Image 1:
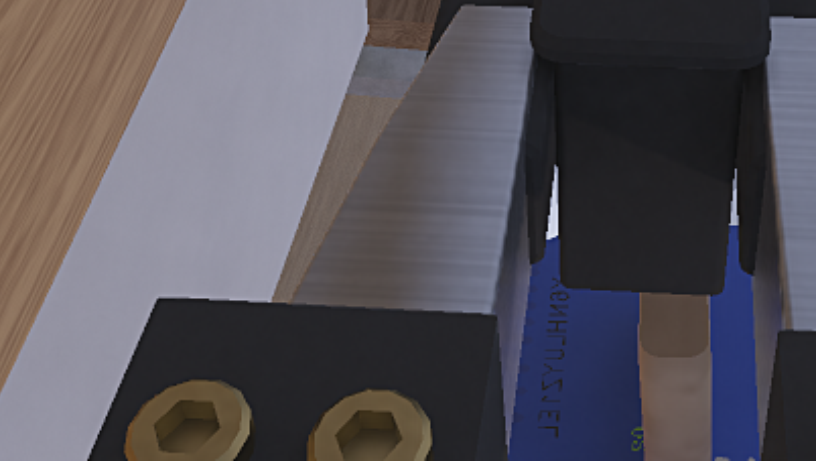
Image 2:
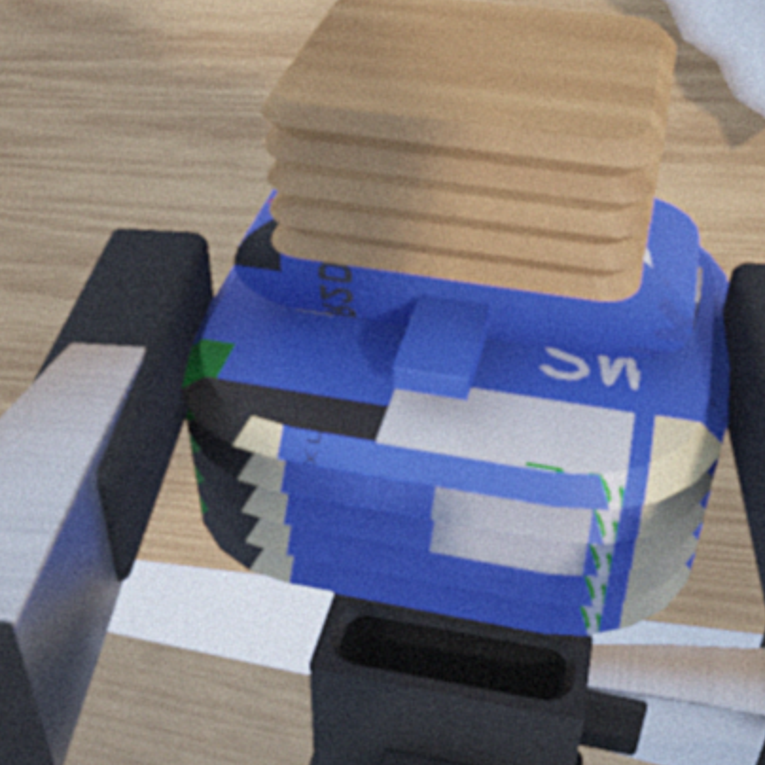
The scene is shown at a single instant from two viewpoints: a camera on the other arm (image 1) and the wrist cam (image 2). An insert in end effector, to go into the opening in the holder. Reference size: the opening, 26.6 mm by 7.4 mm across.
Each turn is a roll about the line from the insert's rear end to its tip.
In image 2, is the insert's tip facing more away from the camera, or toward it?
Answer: away
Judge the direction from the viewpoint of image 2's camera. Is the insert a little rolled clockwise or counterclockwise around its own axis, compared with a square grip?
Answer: clockwise
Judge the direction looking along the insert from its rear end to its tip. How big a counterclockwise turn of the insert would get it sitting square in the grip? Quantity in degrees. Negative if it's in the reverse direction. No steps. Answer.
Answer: +9
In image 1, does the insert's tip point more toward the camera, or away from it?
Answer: toward
